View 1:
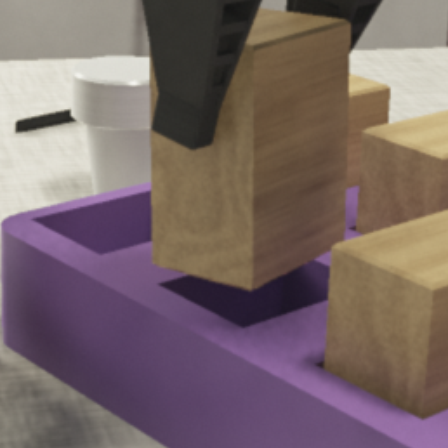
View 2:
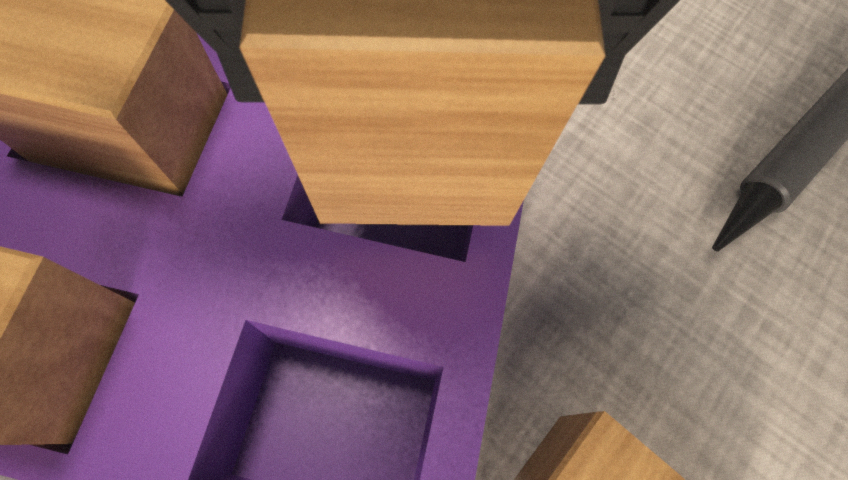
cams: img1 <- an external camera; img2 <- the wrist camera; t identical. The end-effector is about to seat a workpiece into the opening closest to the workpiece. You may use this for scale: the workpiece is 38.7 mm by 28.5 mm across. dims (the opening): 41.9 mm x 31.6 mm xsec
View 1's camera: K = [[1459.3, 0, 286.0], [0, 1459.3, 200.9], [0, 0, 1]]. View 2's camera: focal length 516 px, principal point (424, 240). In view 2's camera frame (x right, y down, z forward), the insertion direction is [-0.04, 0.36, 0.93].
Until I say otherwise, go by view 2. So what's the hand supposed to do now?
Tilt the workpiece's back end 3° away from the camera, pivoting on its lower end. Roll it 13° clockwise, as seen from its back end. Shift the workpiece 0.006 m left. Then guide it straight in.
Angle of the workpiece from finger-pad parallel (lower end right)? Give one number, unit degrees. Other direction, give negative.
-2
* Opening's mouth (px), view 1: (265, 284)
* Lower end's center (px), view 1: (250, 256)
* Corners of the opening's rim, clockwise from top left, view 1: (156, 284), (284, 246), (372, 285), (243, 328)
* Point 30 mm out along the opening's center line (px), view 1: (270, 167)
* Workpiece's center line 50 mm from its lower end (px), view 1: (252, 49)
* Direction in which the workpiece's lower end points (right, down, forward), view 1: [-0.01, 0.95, 0.30]
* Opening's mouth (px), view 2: (390, 178)
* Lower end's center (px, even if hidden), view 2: (415, 163)
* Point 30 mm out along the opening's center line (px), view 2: (387, 99)
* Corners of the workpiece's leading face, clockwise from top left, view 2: (333, 108), (497, 111), (503, 222), (325, 220)
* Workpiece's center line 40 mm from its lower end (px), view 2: (420, 36)
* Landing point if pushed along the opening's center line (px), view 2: (414, 182)
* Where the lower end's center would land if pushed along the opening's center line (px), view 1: (249, 290)
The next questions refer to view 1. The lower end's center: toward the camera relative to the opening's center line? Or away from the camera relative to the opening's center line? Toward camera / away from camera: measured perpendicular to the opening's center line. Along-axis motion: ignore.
Toward
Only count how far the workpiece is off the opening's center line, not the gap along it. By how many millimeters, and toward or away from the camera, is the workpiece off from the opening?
4 mm toward the camera.
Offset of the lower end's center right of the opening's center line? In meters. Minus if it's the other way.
-0.004
